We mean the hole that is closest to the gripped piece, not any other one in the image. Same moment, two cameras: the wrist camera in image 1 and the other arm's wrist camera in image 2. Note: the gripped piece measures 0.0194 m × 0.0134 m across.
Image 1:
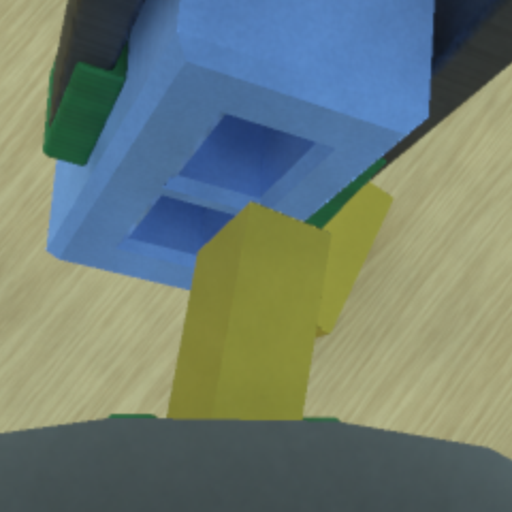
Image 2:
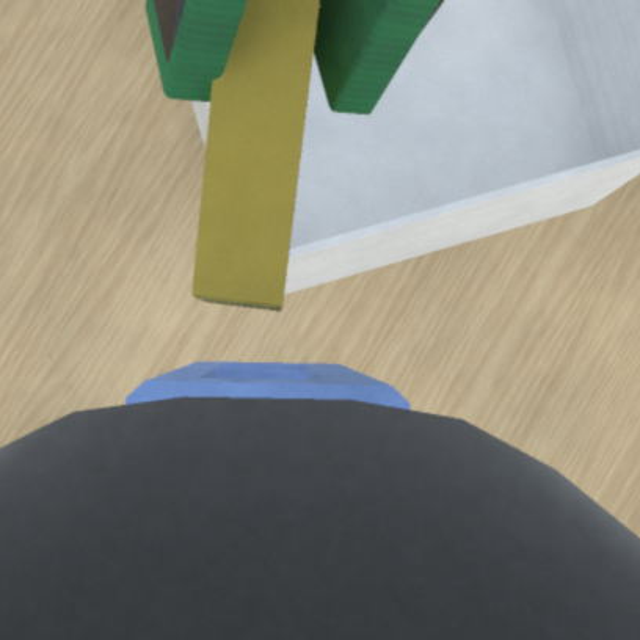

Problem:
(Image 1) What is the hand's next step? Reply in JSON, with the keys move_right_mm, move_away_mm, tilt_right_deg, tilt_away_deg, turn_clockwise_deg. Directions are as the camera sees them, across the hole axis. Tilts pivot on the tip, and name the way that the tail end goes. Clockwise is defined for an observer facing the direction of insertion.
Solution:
{"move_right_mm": -3.6, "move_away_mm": -1.1, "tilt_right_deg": 5, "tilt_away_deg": 3, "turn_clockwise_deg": -1}

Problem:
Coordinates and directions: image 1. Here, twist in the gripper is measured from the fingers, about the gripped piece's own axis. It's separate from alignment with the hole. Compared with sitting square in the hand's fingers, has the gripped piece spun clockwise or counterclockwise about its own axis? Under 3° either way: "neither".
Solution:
clockwise

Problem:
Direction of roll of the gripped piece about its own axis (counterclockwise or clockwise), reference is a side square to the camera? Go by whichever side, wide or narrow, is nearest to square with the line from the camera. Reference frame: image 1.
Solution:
clockwise

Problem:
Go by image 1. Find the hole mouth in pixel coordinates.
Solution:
[244, 169]

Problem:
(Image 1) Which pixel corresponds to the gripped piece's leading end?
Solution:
[262, 240]

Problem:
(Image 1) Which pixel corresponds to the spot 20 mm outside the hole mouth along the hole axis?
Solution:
[234, 292]

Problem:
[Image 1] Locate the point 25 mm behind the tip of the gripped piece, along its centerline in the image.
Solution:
[235, 394]

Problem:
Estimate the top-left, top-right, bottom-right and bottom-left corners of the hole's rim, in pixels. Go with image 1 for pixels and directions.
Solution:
[227, 122], [319, 150], [258, 208], [176, 185]

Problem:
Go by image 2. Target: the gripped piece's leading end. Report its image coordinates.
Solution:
[240, 305]

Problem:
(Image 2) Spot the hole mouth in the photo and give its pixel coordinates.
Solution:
[262, 374]

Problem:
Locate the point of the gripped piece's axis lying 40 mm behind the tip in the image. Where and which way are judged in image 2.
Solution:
[270, 33]

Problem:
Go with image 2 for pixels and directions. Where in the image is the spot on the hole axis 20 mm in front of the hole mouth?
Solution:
[264, 247]

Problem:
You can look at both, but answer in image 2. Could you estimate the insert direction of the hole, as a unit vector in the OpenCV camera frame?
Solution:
[-0.02, 0.99, 0.17]

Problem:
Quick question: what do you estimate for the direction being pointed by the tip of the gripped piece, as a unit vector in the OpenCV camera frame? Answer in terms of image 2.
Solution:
[-0.12, 0.98, 0.17]

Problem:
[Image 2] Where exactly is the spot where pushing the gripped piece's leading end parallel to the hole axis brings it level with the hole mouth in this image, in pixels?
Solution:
[239, 374]

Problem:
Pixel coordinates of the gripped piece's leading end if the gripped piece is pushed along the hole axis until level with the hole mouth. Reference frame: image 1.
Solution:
[267, 174]

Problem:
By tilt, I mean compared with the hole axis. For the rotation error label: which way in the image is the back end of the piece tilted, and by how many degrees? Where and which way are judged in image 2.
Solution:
Right, 6°

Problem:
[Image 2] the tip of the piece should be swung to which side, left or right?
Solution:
right
